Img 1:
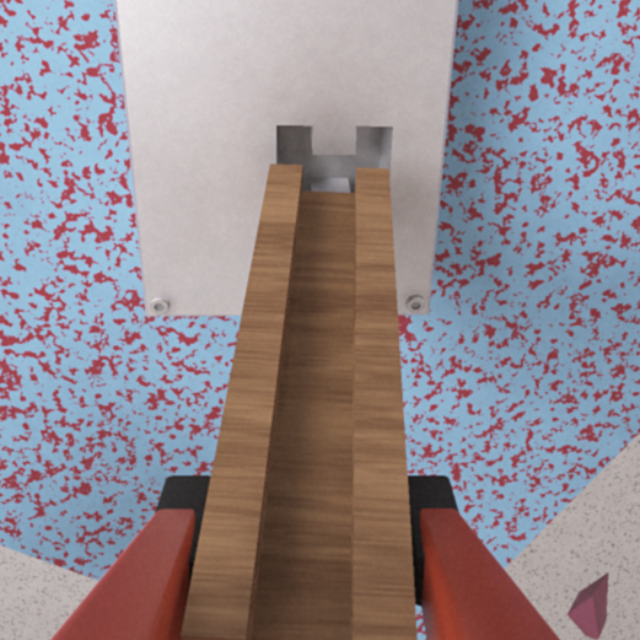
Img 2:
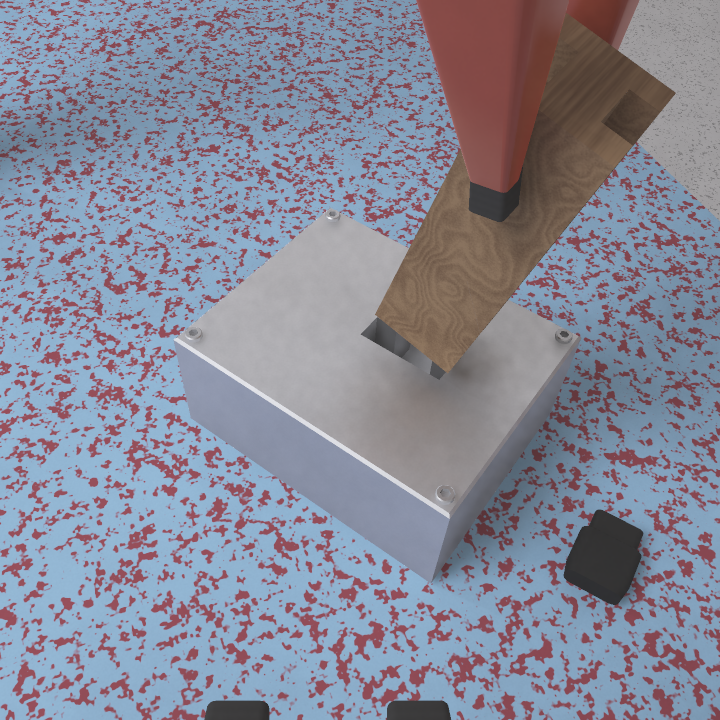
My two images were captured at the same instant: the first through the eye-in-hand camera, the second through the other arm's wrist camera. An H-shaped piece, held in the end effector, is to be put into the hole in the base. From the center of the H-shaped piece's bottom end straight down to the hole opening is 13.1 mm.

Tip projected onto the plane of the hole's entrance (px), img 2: (432, 337)
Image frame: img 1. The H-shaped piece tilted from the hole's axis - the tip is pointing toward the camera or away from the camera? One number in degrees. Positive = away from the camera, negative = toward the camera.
-16
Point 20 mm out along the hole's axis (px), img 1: (336, 205)
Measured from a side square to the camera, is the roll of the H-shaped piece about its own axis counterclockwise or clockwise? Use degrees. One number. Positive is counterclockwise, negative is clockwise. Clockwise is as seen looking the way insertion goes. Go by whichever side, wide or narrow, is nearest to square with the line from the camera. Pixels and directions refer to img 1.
1
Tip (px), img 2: (436, 314)
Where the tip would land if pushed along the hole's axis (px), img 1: (326, 195)
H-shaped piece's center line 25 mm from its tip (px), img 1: (324, 272)
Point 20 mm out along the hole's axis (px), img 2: (430, 292)
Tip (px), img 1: (328, 211)
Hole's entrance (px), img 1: (333, 180)
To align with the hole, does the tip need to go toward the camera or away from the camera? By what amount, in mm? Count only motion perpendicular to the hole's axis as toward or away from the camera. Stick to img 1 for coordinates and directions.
Toward, 5 mm
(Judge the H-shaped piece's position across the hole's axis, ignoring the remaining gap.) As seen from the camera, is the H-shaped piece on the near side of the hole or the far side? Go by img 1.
far
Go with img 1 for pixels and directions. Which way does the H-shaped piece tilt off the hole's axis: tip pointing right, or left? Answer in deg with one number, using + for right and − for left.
6
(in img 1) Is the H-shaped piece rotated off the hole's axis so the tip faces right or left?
Right
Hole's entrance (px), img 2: (424, 328)
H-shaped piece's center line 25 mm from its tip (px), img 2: (460, 279)
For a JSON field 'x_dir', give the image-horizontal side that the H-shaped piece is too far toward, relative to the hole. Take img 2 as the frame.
right
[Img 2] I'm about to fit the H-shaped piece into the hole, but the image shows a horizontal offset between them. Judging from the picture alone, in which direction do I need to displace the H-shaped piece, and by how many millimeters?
Left, 4 mm.
